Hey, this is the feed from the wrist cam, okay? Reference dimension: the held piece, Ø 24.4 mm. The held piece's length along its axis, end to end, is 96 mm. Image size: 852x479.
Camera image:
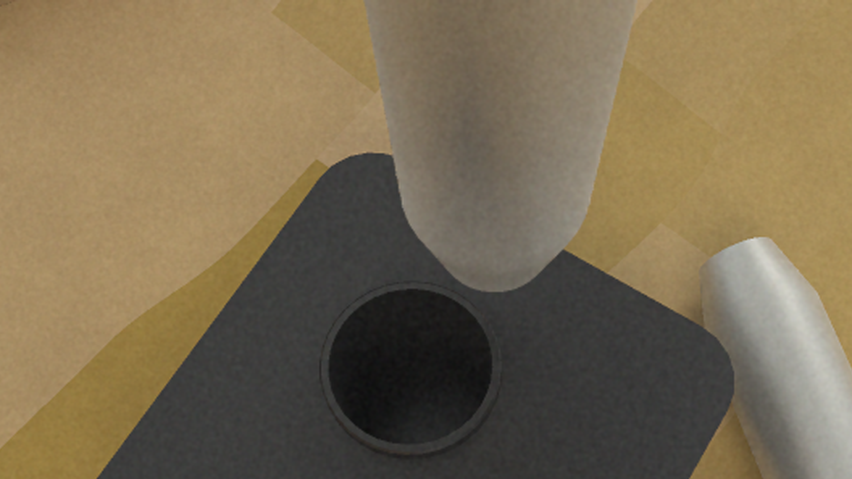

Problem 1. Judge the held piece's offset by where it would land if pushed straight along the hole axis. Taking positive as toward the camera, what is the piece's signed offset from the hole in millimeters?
-10 mm
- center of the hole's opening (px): (410,364)
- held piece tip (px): (494,239)
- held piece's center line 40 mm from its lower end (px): (498,47)
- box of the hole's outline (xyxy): [328, 289, 491, 444]
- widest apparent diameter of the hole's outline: 164 px
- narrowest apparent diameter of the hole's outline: 154 px
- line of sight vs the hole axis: 19 deg
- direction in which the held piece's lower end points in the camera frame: [-0.01, 0.24, 0.97]
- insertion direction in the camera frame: [-0.01, 0.24, 0.97]
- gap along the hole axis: 22 mm
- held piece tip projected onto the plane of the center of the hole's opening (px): (492,300)
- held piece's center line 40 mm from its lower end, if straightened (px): (498,48)
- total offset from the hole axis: 18 mm
